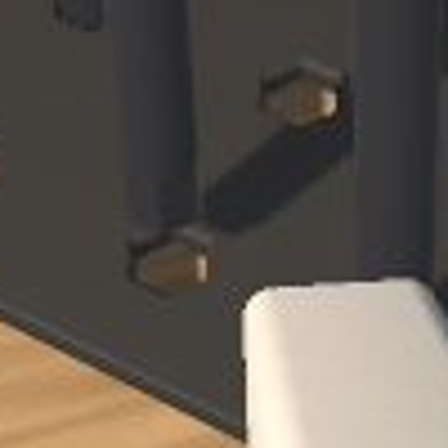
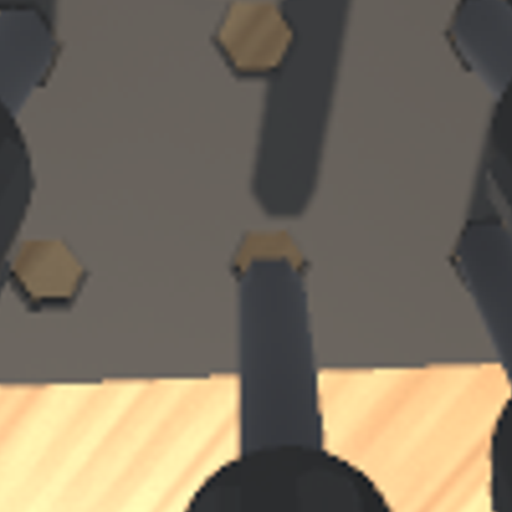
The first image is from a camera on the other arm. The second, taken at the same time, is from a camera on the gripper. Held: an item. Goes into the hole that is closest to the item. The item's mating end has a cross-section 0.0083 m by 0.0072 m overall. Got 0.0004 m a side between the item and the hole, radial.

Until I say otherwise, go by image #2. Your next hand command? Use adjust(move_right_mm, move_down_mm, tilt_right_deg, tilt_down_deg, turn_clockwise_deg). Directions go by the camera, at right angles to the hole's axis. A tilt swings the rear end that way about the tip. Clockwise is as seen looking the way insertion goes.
adjust(0.0, -0.3, 0, 0, 0)
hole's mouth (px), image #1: (170, 257)
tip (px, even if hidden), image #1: (164, 208)
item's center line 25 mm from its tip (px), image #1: (150, 57)
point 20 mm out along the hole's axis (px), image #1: (159, 144)
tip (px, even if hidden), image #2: (271, 285)
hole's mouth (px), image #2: (269, 264)
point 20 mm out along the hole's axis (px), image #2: (272, 307)
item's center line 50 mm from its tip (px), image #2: (280, 417)
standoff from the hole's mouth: 9.2 mm
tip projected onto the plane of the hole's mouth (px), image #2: (270, 266)
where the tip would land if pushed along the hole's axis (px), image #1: (169, 259)
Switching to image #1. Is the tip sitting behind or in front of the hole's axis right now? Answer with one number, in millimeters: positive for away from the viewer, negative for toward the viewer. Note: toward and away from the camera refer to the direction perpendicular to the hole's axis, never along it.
-0.2
